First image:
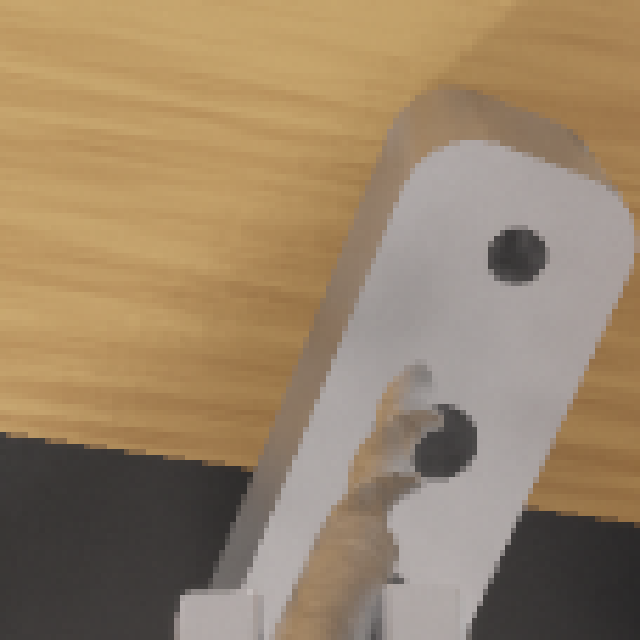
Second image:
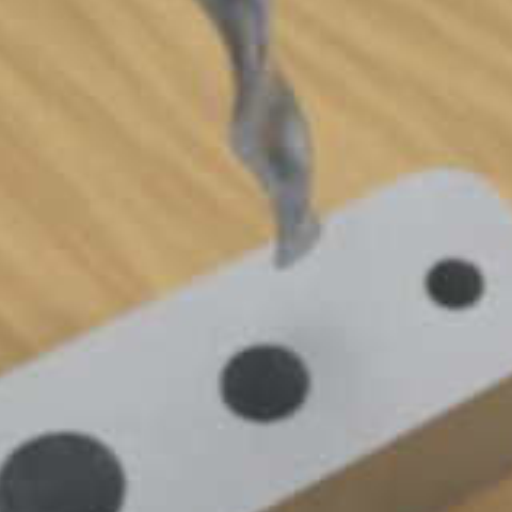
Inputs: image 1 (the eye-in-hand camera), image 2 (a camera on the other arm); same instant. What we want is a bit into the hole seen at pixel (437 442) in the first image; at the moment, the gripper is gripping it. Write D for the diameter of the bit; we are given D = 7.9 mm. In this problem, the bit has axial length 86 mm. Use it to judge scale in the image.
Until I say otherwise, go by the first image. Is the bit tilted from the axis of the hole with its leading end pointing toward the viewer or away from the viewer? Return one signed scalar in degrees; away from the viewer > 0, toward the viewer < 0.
4

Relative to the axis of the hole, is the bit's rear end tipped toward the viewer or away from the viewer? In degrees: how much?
4° toward

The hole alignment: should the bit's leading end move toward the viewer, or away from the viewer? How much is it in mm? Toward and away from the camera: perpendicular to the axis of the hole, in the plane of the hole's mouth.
11 mm away

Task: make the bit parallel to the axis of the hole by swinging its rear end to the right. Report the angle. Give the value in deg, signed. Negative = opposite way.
10

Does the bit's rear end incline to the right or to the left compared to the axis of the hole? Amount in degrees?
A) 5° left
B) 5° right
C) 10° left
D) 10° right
C

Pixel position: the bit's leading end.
(420, 392)

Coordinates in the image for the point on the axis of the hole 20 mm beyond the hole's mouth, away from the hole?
(450, 505)

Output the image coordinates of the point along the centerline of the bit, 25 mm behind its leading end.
(390, 465)

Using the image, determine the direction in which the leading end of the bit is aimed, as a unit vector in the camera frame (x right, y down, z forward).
[0.17, -0.34, 0.92]

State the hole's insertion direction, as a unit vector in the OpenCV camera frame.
[-0.02, -0.38, 0.92]

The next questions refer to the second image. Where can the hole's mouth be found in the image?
(264, 382)

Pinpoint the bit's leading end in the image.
(298, 244)

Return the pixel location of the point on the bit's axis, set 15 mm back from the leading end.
(269, 139)

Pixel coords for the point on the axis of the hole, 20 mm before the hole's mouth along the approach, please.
(247, 285)

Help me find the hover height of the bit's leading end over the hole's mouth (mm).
12

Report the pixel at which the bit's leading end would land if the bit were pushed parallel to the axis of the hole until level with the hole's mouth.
(304, 303)

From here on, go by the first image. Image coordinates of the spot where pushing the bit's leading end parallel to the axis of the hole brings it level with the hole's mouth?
(414, 359)

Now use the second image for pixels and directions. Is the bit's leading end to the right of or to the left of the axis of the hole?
Right
